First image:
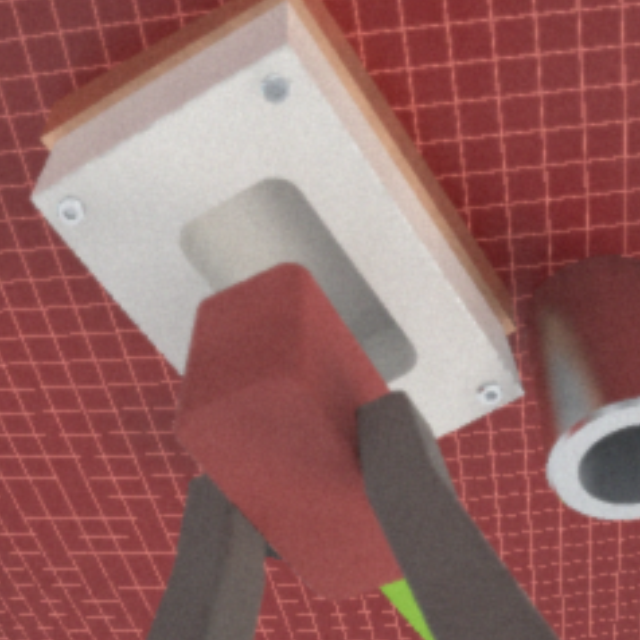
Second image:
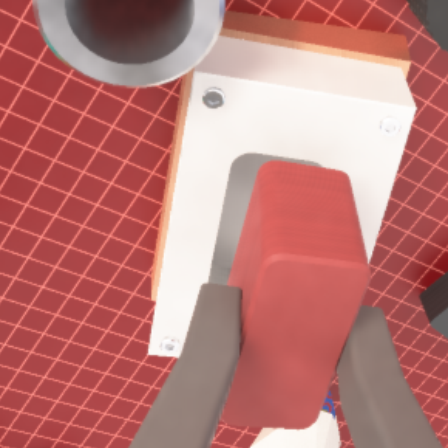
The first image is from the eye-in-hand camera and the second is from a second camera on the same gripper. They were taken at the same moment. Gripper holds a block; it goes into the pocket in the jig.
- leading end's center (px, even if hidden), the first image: [313, 376]
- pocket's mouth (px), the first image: [302, 302]
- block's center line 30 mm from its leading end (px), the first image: [310, 494]
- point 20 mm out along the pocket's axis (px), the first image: [305, 370]
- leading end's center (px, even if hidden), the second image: [283, 244]
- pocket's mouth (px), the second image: [264, 239]
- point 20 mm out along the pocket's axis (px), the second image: [264, 294]
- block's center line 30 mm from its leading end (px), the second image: [291, 342]
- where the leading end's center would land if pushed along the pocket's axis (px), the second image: [282, 216]
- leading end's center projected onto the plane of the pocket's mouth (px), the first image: [311, 339]

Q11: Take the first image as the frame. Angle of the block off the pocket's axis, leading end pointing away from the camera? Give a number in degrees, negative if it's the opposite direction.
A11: 0

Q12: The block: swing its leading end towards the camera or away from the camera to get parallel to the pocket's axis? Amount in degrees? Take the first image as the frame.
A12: 0°

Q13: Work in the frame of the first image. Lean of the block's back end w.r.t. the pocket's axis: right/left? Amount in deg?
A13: left, 3°

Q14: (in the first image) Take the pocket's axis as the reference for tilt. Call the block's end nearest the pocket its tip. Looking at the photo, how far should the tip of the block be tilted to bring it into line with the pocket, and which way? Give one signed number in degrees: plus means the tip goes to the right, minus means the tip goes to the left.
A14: -3°

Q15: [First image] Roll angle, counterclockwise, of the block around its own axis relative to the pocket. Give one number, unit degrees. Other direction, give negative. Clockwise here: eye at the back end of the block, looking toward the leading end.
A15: -2

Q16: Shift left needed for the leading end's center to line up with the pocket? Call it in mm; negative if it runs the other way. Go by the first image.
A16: 1

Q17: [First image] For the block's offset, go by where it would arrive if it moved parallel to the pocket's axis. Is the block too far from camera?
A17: Yes

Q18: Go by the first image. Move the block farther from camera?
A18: No

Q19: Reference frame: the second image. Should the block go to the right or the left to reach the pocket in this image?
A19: The left

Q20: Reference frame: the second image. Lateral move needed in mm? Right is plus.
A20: -5 mm
